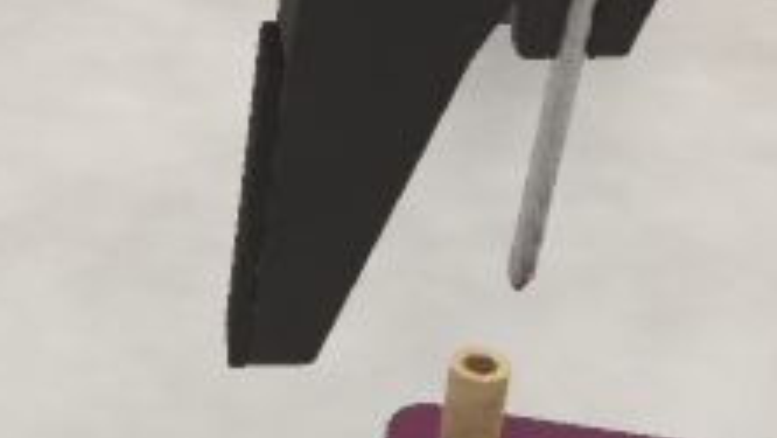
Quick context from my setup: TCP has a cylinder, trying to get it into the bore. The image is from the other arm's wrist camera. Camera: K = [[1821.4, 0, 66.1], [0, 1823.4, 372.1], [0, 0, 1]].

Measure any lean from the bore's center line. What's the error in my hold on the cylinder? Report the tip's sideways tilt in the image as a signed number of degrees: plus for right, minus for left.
-2°
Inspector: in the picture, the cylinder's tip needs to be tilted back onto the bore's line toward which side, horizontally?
Right
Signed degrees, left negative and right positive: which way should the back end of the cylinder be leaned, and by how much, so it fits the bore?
-2°
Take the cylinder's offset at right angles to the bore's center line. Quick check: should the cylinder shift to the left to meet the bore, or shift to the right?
It should shift to the left.
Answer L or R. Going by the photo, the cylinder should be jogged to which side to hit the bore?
L
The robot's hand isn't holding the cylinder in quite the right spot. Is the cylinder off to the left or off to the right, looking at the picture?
It's off to the right.
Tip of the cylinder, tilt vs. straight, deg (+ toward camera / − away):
-6°
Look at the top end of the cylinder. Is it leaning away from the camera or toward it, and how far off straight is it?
Toward the camera, 6 degrees
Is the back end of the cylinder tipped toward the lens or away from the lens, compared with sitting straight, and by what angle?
Toward the lens, 6°
